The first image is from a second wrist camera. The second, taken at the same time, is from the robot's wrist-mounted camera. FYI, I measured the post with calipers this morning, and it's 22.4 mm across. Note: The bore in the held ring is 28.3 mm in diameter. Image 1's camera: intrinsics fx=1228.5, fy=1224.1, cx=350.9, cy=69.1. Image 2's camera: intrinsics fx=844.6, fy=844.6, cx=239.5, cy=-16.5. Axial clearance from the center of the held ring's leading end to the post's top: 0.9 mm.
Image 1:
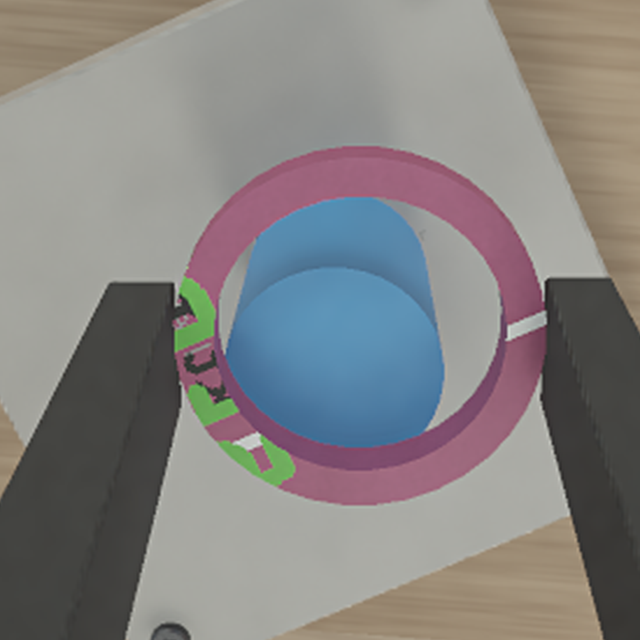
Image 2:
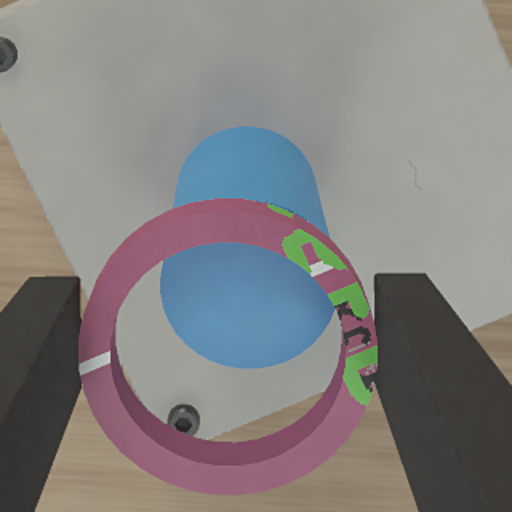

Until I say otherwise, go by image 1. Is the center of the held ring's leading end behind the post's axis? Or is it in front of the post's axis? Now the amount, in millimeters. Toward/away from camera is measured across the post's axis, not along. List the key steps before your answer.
Image 1: leading end at (359, 318), post at (333, 373)
Image 2: leading end at (228, 336), post at (249, 286)
Let g be the gap along the axis, d the offset away from image 1's camera, and s the offset to the right in image 1
s ≈ 2.5 mm
In image 1 it looks -5.4 mm out along the axis: 0.4 g + 0.92 d - 0.02 s = -5.4
In image 2 it looks 5.8 mm out along the axis: 0.47 g - 0.88 d - 0.05 s = 5.8
Solving: g = 0.9 mm, d = -6.2 mm
=> in front, 6.2 mm
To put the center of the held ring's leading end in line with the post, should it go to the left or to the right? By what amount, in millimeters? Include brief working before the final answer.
Leading end at (359, 318), post at (333, 373)
Gap along the axis ≈ 0.9 mm
Pushed straight on, it lands at (359, 315)
Its miss has a component of 24.8 px to the right
Scale that way ≈ 9.91 px/mm
Offset = 24.8 / 9.91 = 2.5 mm
=> left, 2.5 mm
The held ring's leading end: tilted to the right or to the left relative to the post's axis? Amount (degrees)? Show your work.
Leading end at (359, 318)
10 mm back along its center line: (361, 361)
If it were straight, that would be at (360, 357)
The difference has a component of 1.6 px to the right
At about 10.9 px/mm, that's 1.6 / 10.9 = 0.1 mm
Its tail end leans asin(0.1 / 10) = 1° that way, so its leading end points to the left
=> left, 1 deg
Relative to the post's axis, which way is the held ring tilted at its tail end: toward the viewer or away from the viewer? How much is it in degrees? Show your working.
Leading end at (359, 318)
10 mm back along its center line: (361, 361)
If it were straight, that would be at (360, 357)
The difference has a component of 3.9 px away from the viewer
At about 10.29 px/mm, that's 3.9 / 10.29 = 0.4 mm
Its tail end leans asin(0.4 / 10) = 2° that way, so its leading end points toward the viewer
=> away, 2 deg
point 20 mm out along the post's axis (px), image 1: (329, 468)
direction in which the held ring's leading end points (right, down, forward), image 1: [-0.01, -0.20, 0.98]
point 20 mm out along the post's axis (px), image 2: (252, 384)
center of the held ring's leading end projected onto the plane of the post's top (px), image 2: (228, 332)
